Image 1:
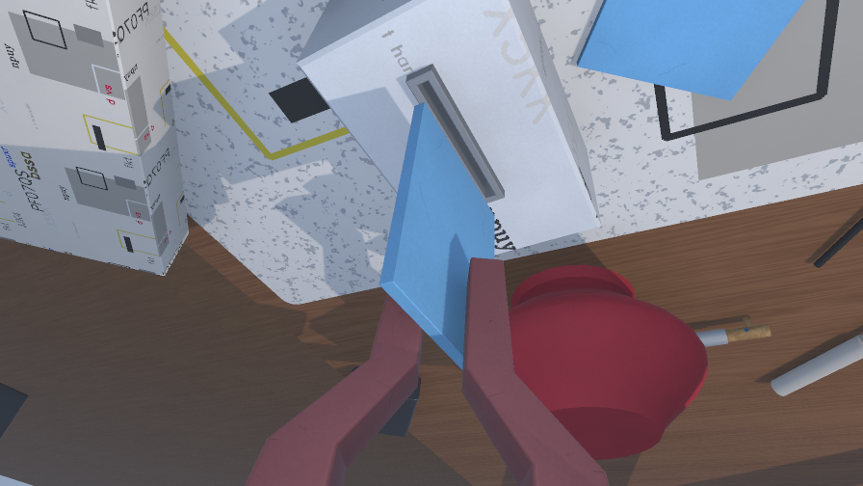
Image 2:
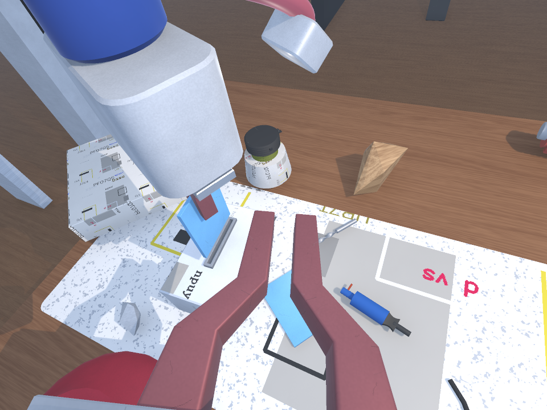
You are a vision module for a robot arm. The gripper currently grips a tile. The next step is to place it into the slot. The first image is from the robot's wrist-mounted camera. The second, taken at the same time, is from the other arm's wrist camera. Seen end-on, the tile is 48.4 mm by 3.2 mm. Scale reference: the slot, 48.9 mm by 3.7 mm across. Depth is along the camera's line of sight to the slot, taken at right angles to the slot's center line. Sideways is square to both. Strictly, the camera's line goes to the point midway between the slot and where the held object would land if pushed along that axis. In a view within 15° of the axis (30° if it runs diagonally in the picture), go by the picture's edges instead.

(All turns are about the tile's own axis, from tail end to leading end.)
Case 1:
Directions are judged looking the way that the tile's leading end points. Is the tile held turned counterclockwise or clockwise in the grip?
counterclockwise
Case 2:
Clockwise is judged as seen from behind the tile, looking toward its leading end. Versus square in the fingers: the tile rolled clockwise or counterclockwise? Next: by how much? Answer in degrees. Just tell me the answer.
30 degrees counterclockwise
